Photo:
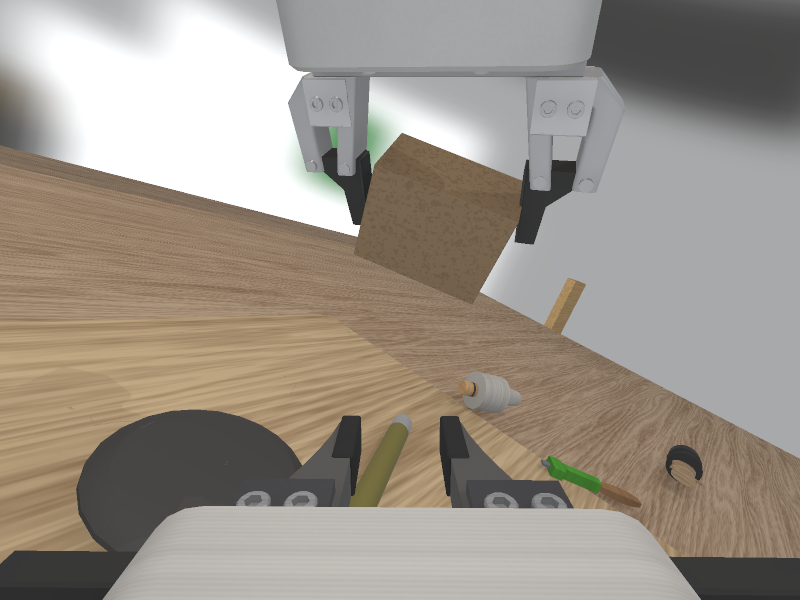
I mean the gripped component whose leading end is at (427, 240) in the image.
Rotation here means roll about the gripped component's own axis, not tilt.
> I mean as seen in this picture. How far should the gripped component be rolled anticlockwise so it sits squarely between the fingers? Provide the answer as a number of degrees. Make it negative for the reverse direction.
19
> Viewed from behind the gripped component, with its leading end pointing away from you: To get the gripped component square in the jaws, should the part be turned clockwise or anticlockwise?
Clockwise
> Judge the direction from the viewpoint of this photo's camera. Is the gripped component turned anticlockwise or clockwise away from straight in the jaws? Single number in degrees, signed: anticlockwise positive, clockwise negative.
-19
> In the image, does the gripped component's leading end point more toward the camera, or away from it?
Toward
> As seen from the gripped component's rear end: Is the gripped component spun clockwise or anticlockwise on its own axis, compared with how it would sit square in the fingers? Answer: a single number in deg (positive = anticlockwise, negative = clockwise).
19
